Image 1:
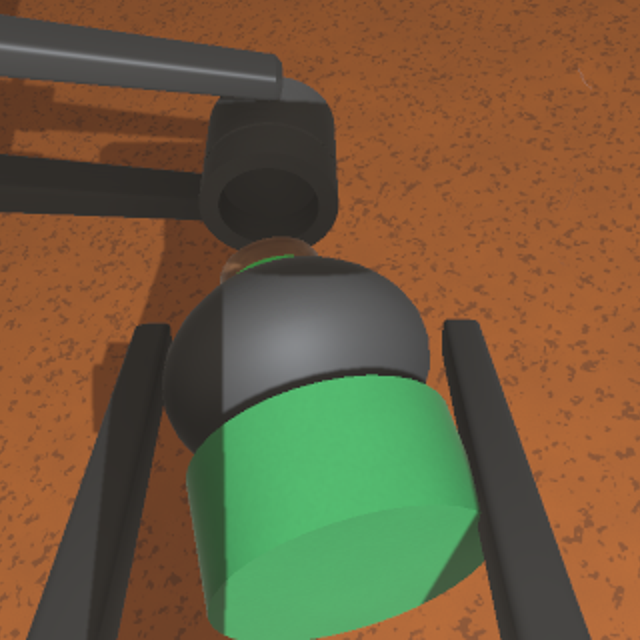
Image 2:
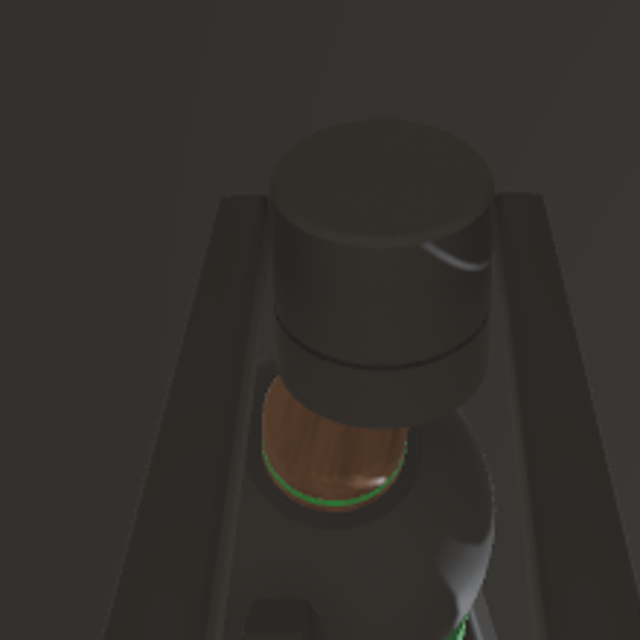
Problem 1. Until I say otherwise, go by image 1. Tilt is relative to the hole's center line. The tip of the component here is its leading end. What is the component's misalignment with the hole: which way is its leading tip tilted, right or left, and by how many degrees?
Left, 14 degrees

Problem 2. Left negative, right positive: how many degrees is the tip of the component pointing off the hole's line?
-14°

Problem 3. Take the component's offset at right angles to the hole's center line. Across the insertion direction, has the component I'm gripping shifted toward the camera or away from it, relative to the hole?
It has shifted away from the camera.

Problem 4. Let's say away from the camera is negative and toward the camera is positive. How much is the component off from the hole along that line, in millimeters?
-6.1 mm

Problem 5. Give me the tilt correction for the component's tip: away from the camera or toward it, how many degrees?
Away from the camera, 6°
